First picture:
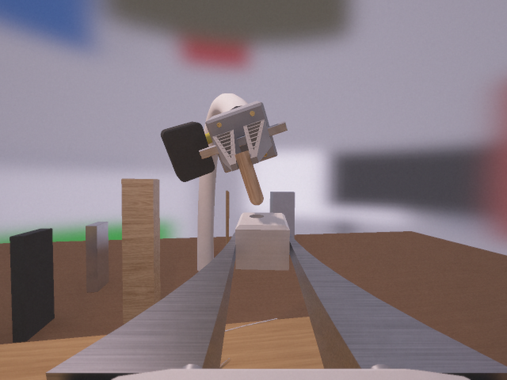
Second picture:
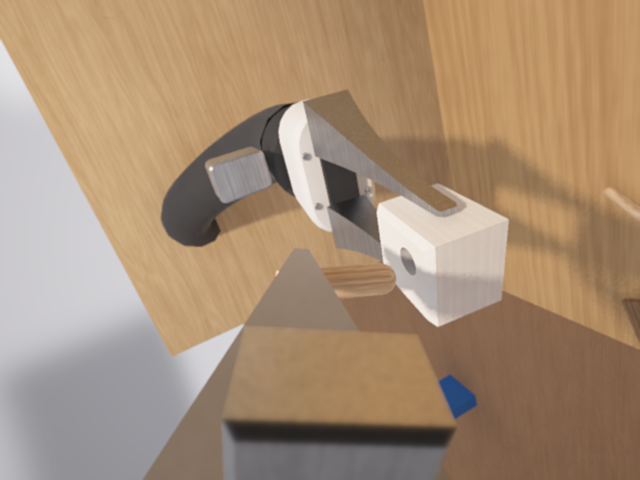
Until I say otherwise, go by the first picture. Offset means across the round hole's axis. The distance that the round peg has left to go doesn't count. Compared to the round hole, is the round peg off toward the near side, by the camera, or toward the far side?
Toward the far side, 3 mm.
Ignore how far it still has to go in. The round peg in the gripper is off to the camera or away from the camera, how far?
Away from the camera, 3 mm.
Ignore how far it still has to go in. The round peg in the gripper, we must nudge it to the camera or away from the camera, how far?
To the camera, 3 mm.
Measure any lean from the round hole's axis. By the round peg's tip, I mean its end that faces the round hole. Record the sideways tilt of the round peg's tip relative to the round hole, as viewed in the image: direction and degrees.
Right, 18°
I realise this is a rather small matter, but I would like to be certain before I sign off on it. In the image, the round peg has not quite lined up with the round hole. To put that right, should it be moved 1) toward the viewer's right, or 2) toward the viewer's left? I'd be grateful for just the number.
2
